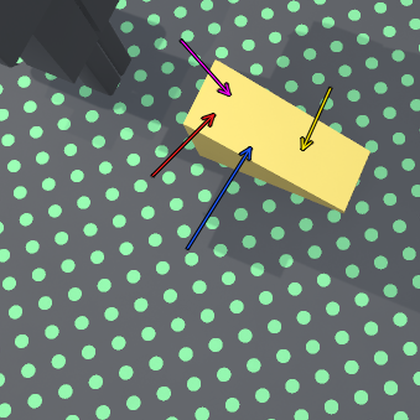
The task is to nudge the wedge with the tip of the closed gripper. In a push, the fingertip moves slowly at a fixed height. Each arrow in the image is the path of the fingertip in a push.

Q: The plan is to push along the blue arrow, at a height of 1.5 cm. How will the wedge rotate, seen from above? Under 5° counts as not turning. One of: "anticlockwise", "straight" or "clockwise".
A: straight
